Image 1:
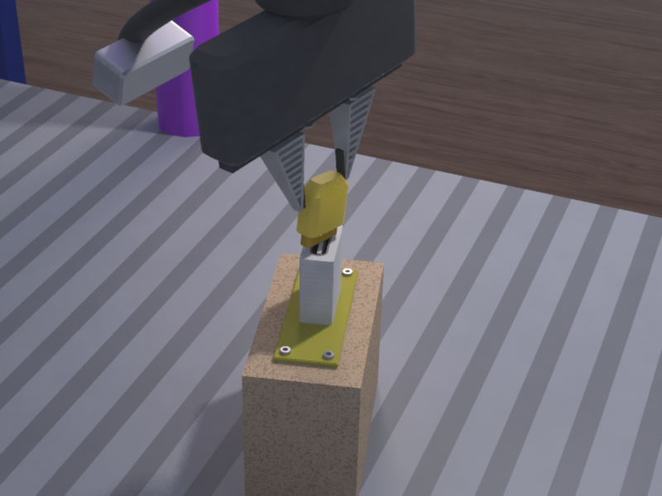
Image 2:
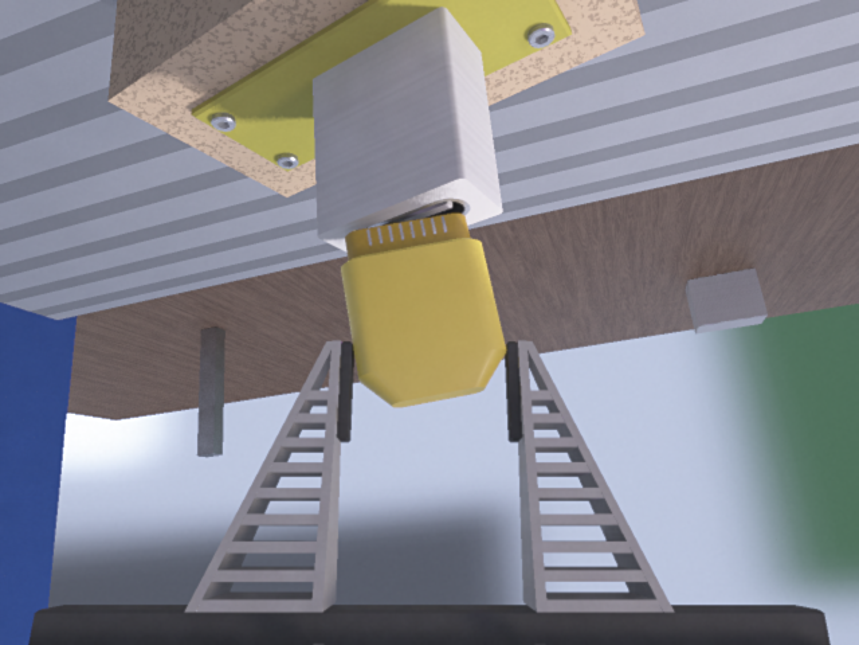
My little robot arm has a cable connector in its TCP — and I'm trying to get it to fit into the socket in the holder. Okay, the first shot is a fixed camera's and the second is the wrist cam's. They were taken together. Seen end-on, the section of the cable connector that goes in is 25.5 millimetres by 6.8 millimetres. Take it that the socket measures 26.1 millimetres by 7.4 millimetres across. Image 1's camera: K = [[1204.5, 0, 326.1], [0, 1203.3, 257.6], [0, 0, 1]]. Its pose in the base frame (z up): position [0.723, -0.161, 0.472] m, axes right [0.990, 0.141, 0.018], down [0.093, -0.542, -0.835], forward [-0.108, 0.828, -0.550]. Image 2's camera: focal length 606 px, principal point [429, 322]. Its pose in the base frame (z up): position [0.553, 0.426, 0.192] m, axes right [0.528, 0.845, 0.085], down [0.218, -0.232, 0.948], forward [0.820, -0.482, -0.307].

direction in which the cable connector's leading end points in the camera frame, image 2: [-0.19, -0.94, 0.27]
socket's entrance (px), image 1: [321, 241]
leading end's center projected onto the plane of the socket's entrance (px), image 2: [404, 221]
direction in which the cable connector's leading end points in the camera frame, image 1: [-0.11, 0.86, 0.50]
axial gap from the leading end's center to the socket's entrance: 1 mm
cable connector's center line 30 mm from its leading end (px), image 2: [432, 367]
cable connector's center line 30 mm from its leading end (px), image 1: [324, 187]
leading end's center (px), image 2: [405, 228]
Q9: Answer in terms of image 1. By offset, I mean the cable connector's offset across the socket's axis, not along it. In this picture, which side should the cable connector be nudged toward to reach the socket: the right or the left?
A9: It should be nudged toward the right.
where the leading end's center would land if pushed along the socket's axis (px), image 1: [318, 241]
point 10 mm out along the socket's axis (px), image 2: [412, 268]
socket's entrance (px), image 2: [408, 224]
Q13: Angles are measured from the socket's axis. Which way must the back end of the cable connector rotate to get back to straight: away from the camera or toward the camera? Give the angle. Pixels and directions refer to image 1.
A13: Toward the camera, 3°
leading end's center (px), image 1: [318, 238]
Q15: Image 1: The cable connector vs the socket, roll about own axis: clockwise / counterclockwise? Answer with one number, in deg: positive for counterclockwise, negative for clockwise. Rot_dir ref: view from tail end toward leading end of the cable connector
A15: -32
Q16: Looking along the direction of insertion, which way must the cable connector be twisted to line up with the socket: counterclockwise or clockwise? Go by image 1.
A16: counterclockwise
